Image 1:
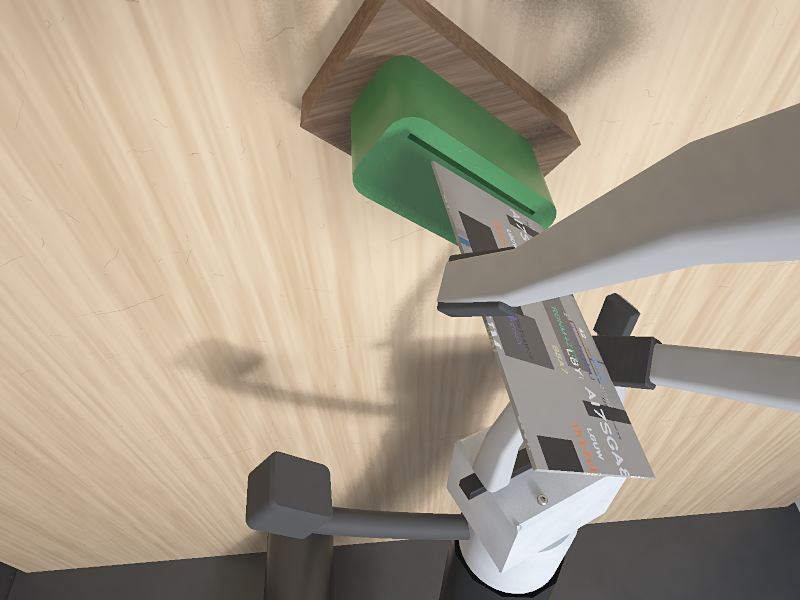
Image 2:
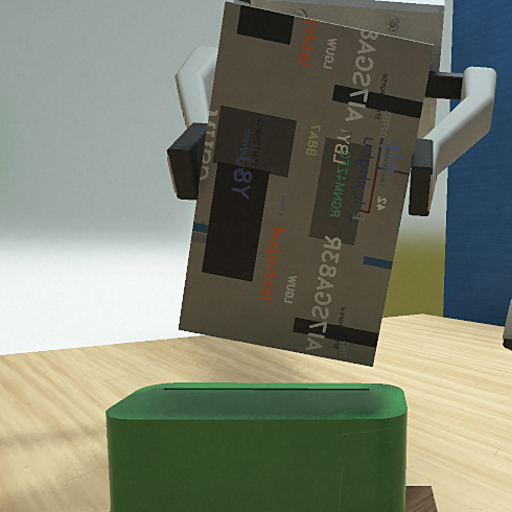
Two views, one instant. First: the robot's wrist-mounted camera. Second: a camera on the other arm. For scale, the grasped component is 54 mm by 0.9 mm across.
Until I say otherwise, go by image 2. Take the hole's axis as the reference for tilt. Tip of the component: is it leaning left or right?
Left.

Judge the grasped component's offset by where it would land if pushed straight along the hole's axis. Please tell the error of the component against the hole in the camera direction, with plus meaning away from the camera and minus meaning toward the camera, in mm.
+2.2 mm

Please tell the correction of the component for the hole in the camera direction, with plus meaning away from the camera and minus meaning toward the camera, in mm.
-2.2 mm

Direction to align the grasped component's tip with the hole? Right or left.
left

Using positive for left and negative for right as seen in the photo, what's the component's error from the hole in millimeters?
-2.3 mm

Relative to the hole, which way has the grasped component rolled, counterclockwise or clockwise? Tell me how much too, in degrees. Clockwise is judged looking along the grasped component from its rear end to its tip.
clockwise, 4 degrees
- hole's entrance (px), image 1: (476,177)
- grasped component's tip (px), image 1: (492,197)
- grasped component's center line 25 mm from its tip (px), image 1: (517,261)
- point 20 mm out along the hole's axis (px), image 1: (487,220)
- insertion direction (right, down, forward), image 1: [-0.08, -0.78, 0.63]
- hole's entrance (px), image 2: (268,389)
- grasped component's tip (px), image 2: (276,348)
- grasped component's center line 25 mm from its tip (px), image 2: (291,258)
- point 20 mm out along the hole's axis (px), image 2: (267,316)
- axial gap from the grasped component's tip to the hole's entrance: 10.8 mm
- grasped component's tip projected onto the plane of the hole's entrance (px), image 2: (276,386)
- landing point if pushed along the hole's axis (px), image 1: (485,175)

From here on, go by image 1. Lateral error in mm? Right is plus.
3.1 mm

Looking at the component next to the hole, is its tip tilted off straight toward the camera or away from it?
Its tip is tilted off toward the camera.
